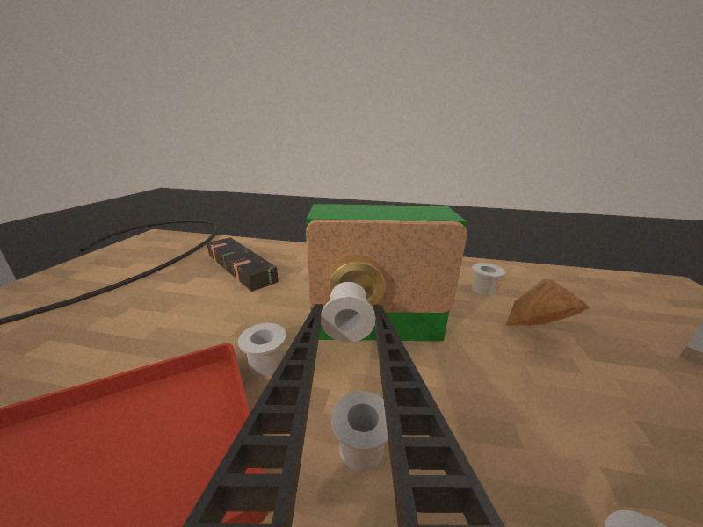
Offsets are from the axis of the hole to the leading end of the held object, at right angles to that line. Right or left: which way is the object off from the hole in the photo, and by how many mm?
Left, 6 mm

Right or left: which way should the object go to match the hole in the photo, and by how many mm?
Right, 6 mm

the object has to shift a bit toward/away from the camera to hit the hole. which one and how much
toward, 3 mm

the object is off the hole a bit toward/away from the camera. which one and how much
away, 3 mm

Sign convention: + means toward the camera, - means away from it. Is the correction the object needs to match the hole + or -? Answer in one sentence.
The correction is +.
